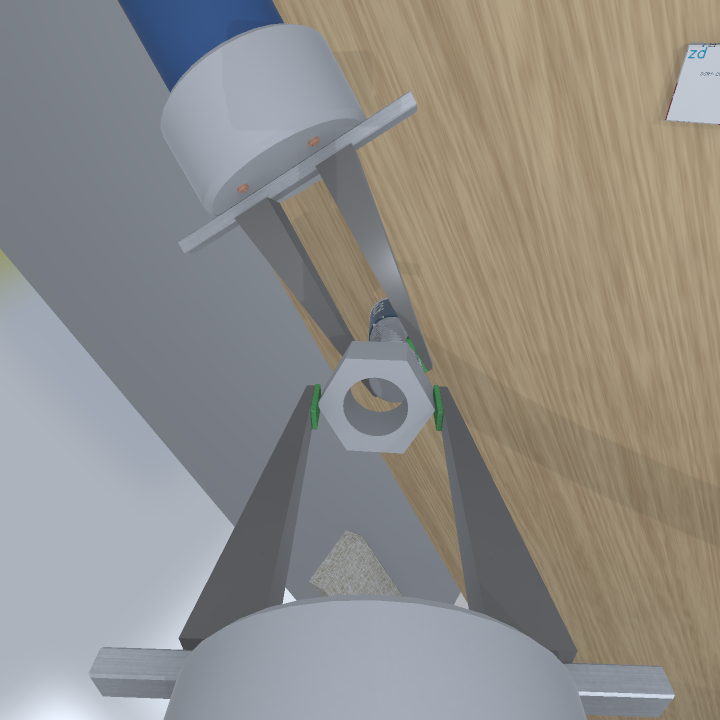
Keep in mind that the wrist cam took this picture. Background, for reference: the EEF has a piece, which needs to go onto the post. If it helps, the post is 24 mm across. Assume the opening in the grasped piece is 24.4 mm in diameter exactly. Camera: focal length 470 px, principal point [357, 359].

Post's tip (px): [395, 378]
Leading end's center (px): [379, 385]
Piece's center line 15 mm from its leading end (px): [376, 401]
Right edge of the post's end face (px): [421, 377]
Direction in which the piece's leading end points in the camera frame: [0.11, -0.36, 0.93]
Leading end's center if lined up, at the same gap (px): [396, 382]
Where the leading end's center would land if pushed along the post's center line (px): [379, 381]
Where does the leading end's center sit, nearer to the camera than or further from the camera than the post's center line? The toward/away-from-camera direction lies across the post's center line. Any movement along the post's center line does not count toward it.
Further
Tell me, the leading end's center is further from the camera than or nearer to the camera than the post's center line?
Further
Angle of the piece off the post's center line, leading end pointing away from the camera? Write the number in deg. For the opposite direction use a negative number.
0
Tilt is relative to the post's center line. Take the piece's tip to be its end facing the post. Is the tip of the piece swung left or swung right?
It's swung right.
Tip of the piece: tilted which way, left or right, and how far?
4° to the right
